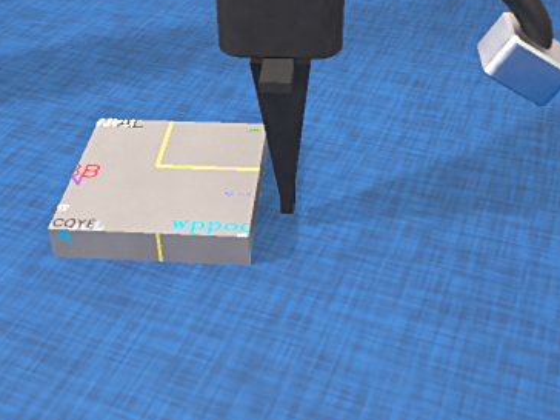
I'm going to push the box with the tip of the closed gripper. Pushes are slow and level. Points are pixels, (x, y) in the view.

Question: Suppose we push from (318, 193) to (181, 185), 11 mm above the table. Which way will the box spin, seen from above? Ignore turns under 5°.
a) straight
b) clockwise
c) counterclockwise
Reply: a
